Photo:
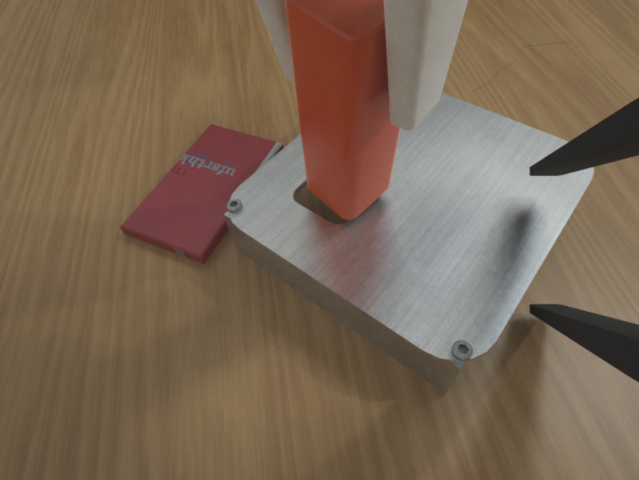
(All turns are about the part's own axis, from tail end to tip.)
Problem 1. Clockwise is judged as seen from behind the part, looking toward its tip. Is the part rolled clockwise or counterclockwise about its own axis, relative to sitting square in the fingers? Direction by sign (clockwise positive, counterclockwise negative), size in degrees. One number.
8

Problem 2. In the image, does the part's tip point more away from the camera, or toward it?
away

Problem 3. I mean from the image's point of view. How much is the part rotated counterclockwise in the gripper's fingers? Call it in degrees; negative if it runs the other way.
-8

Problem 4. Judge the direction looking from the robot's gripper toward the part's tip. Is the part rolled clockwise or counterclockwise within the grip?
clockwise
